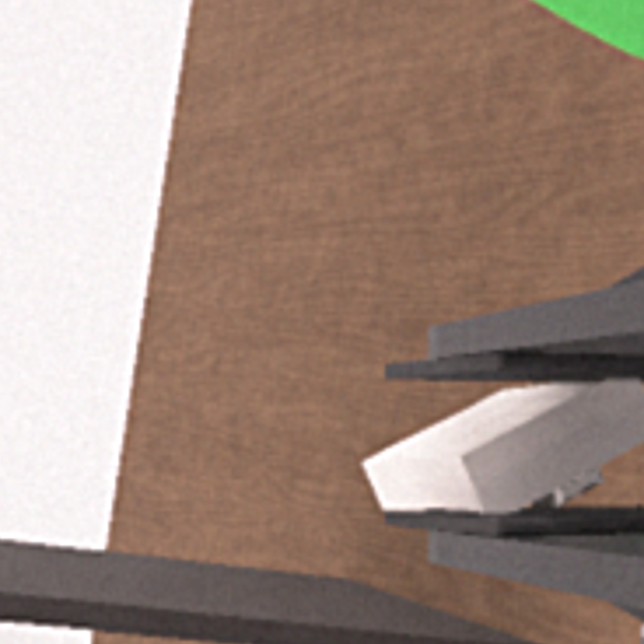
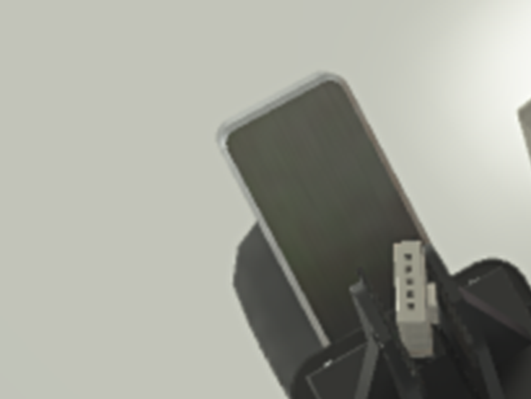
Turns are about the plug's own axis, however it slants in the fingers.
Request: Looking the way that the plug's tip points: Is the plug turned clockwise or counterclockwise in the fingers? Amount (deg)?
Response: Counterclockwise, 25°

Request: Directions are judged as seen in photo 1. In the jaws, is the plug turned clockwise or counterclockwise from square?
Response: Counterclockwise

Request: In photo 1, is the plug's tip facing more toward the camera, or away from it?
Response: Away

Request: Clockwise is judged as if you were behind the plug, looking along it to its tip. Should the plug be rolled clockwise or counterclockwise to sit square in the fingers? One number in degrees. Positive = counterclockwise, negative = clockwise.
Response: -25

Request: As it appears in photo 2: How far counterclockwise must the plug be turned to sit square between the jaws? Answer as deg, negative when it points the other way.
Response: 25
